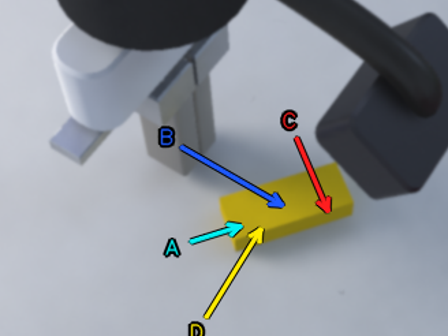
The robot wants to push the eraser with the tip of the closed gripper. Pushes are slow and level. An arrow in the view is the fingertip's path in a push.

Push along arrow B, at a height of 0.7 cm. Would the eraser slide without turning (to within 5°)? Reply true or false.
false
